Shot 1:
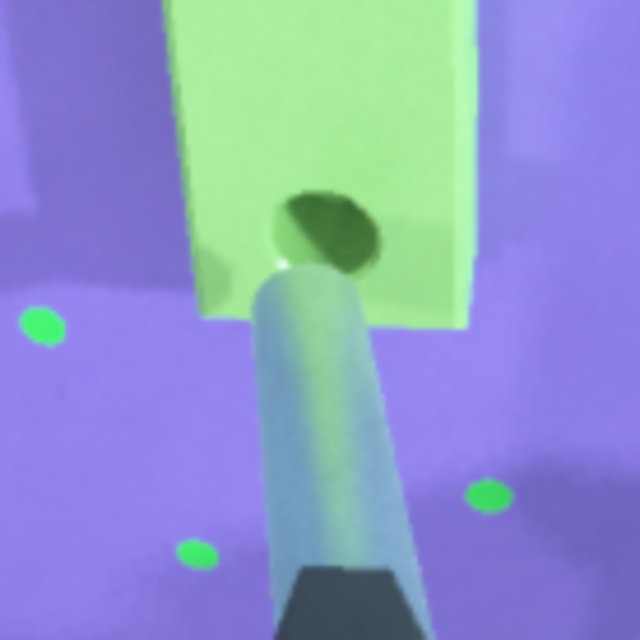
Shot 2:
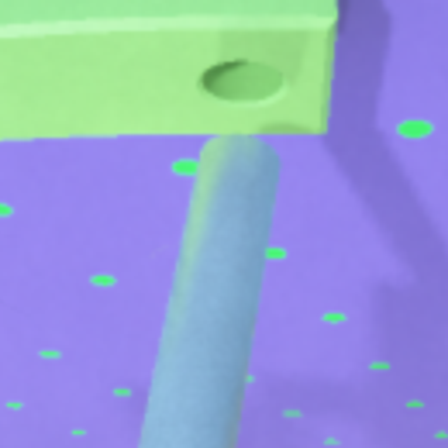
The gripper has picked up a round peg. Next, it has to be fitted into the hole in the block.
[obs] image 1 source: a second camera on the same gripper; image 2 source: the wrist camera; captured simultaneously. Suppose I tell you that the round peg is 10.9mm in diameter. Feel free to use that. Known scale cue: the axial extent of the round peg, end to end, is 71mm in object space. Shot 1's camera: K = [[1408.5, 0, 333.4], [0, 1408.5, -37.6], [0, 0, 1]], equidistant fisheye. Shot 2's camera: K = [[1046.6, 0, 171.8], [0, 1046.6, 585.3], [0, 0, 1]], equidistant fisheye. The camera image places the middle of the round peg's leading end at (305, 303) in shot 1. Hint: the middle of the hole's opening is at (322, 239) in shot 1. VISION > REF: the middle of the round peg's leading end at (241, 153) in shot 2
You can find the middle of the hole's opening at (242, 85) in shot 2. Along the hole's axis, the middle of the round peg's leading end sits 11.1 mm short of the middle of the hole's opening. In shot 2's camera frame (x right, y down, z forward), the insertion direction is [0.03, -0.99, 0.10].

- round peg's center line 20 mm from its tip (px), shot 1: (322, 419)
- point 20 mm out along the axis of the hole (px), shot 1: (290, 360)
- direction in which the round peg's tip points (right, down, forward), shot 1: [-0.09, -0.29, 0.95]
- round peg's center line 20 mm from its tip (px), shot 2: (220, 268)
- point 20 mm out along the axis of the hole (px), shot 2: (241, 210)
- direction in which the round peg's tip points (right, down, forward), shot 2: [0.17, -0.93, 0.31]
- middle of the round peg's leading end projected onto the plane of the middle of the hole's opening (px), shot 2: (242, 85)
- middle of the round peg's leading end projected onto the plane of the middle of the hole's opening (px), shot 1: (322, 239)
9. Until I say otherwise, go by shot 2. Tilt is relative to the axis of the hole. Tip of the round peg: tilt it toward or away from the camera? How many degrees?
Toward, 13°
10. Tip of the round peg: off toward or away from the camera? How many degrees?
Away, 13°
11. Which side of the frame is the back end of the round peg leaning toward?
Left
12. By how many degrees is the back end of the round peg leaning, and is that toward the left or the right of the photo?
7°, toward the left.
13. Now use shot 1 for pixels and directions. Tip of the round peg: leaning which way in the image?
Left
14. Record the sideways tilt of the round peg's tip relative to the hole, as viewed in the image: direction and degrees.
Left, 11°
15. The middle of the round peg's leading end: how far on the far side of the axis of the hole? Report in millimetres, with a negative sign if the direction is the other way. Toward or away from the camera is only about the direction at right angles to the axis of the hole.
0.0
